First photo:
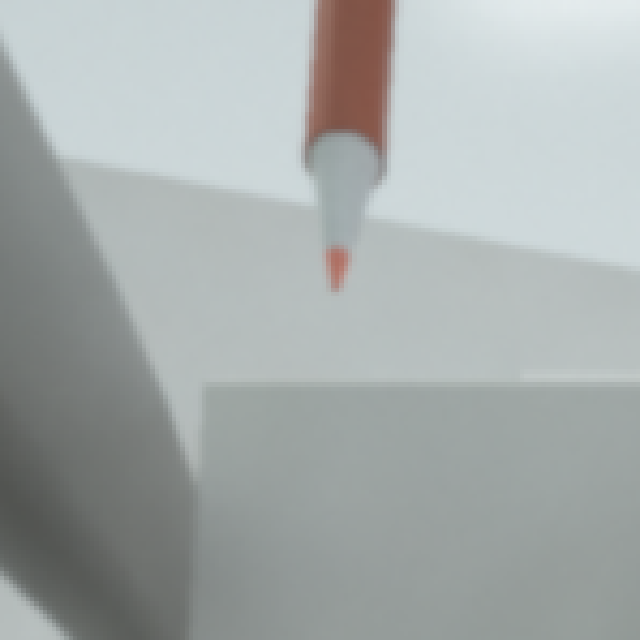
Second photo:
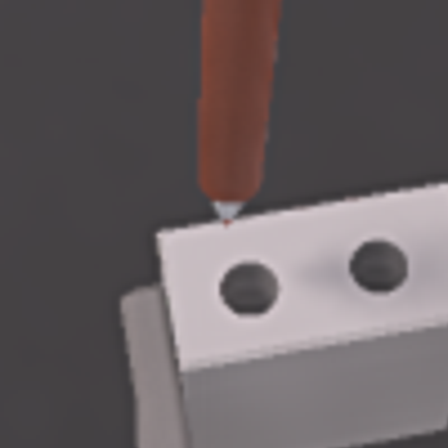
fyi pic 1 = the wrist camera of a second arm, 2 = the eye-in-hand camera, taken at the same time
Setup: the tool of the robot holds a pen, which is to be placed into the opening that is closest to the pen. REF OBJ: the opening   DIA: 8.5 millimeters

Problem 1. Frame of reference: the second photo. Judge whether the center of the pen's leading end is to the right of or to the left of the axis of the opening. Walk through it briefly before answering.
Leading end at (226, 223), opening at (249, 288)
Gap along the axis ≈ 18.1 mm
Pushed straight in, it lands at (227, 277)
Its miss has a component of 21.7 px to the left
Scale that way ≈ 7.06 px/mm
Offset = 21.7 / 7.06 = 3.1 mm
=> Left
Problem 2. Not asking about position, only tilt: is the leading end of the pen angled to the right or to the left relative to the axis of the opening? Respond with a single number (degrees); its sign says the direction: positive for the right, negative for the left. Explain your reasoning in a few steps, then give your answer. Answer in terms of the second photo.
Leading end at (226, 223)
30 mm back along its center line: (234, 110)
If it were straight, that would be at (224, 110)
The difference has a component of 10.0 px to the right
At about 8.84 px/mm, that's 10.0 / 8.84 = 1.1 mm
Its back end leans asin(1.1 / 30) = 2° that way, so its leading end points to the left
=> -2
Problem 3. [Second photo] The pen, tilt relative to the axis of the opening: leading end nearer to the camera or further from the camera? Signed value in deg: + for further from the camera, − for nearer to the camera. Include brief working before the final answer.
Leading end at (226, 223)
30 mm back along its center line: (234, 110)
If it were straight, that would be at (224, 110)
The difference has a component of 0.3 px nearer to the camera
At about 7.71 px/mm, that's 0.3 / 7.71 = 0.0 mm
Its back end leans asin(0.0 / 30) = 0° that way
=> 0
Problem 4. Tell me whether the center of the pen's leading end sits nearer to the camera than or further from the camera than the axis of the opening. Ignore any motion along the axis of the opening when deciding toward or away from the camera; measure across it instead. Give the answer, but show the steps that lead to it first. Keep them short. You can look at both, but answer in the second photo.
The second photo: leading end at (226, 223), opening at (249, 288)
The first photo: leading end at (335, 288), opening at (359, 448)
Let g be the gap along the axis, d the offset away from the second photo's camera, and s the offset to the right in the second photo
s ≈ -3.1 mm
In the second photo it looks 8.6 mm out along the axis: 0.38 g + 0.92 d + 0.02 s = 8.6
In the first photo it looks 13.2 mm out along the axis: 0.81 g - 0.56 d + 0.16 s = 13.2
Solving: g = 18.2 mm, d = 1.9 mm
=> Further
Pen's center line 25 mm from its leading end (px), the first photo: (352, 60)
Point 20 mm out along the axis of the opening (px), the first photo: (364, 250)
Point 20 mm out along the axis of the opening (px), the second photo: (250, 229)
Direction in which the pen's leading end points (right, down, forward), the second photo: [-0.05, 0.45, 0.89]
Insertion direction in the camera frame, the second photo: [-0.02, 0.45, 0.89]
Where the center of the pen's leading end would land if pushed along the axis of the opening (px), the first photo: (330, 465)
